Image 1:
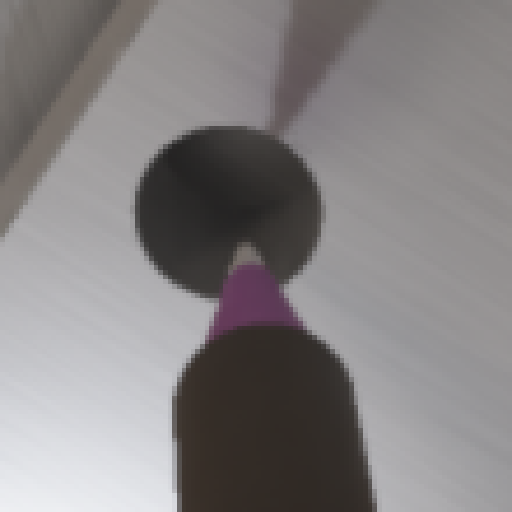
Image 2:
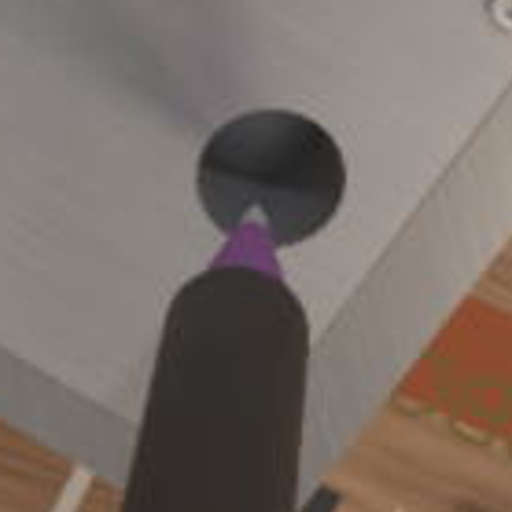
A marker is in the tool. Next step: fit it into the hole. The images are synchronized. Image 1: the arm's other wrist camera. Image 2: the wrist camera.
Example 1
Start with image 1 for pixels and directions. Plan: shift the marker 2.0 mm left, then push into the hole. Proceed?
Not yet. Swing the marker's tail end 5.9° left, pivoting on its leading end. Then make that move, and push it straight in.
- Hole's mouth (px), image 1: [228, 214]
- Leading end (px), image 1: [245, 251]
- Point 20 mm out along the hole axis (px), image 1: [212, 304]
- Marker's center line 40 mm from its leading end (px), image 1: [271, 465]
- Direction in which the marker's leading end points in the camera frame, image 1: [-0.09, -0.28, 0.96]
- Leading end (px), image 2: [255, 211]
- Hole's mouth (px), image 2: [270, 179]
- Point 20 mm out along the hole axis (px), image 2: [280, 250]
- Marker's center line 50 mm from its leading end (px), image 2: [221, 430]
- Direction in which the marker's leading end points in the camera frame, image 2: [0.12, -0.27, 0.96]
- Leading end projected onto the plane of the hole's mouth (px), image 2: [252, 180]
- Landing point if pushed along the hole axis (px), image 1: [251, 212]
